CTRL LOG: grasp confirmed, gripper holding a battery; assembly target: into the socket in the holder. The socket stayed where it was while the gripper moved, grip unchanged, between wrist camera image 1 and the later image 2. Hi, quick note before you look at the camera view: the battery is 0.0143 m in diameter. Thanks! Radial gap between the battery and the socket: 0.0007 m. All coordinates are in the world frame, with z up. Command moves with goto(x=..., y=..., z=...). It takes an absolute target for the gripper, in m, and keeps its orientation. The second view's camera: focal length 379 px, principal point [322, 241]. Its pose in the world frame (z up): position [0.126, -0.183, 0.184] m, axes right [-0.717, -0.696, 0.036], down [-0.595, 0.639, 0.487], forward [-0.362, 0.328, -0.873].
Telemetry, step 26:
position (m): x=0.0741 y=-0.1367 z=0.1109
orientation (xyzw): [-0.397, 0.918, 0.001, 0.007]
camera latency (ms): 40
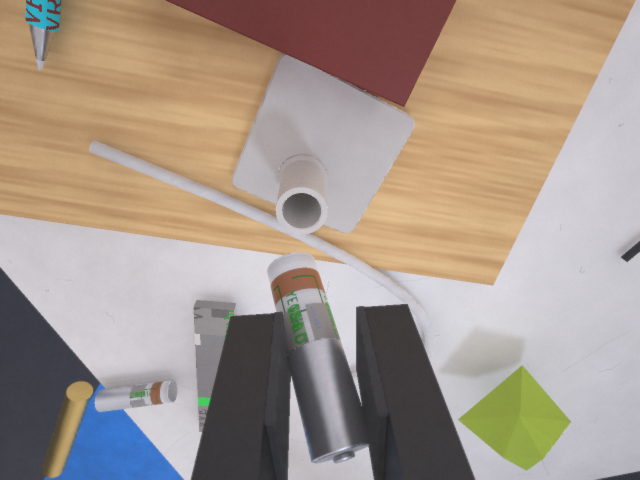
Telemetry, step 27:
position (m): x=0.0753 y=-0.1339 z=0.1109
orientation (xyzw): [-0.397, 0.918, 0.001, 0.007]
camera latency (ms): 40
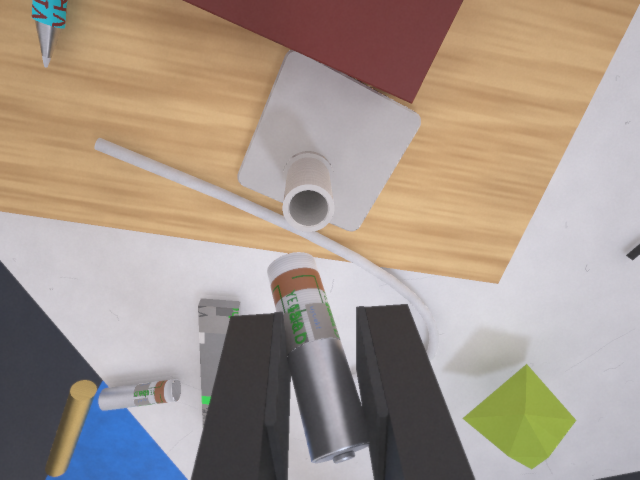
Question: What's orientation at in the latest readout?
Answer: [-0.397, 0.918, 0.001, 0.007]
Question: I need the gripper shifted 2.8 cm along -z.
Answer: goto(x=0.0753, y=-0.1339, z=0.0829)
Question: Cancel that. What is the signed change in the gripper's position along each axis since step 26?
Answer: x=0.0012 y=0.0028 z=0.0000
